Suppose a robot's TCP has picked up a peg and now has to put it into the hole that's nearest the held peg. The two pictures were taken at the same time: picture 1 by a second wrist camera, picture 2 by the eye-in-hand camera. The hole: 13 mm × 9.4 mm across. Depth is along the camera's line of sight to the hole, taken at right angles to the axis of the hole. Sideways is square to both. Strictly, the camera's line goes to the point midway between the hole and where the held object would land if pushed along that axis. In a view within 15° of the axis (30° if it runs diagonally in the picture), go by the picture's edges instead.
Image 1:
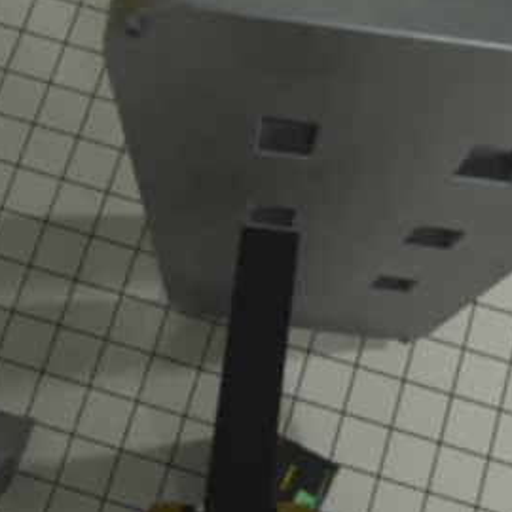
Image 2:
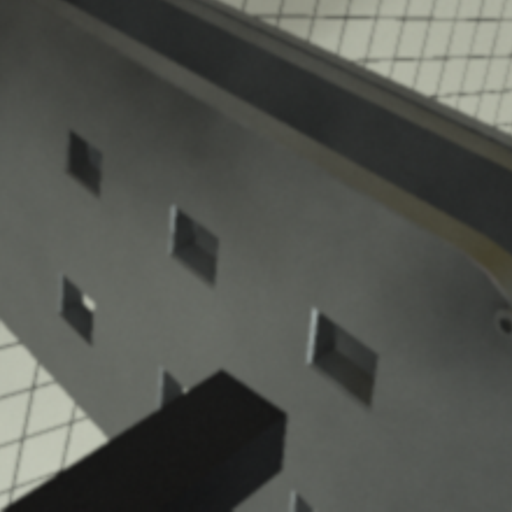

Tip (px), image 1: (268, 243)
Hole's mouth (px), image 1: (287, 139)
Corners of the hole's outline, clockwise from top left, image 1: (261, 117), (320, 125), (310, 159), (257, 152)
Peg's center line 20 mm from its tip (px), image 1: (253, 364)
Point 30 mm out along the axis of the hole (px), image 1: (265, 313)
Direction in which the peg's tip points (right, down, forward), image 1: [0.13, -0.94, 0.30]
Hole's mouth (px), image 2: (340, 359)
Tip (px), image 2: (254, 415)
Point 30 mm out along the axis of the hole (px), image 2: (181, 449)
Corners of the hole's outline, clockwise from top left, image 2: (315, 311), (375, 355), (367, 409), (309, 363)
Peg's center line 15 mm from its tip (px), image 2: (172, 474)
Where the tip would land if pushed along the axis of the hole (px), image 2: (350, 361)
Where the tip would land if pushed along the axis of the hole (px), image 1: (282, 133)
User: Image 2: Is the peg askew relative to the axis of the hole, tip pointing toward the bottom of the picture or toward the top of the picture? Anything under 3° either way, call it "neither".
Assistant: Up
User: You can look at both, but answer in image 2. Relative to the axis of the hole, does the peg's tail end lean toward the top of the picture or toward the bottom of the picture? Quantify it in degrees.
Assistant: 5° down
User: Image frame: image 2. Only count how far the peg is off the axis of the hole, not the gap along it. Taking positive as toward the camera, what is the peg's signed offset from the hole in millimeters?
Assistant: +2.0 mm
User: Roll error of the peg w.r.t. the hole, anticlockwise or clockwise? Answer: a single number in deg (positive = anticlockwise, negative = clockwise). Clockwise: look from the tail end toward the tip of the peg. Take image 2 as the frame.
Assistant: 1
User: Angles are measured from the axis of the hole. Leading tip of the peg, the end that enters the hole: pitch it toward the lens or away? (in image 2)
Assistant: Toward the lens
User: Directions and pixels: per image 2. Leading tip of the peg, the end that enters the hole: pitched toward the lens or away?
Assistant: Away
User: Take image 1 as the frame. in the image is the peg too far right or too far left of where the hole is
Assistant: too far left
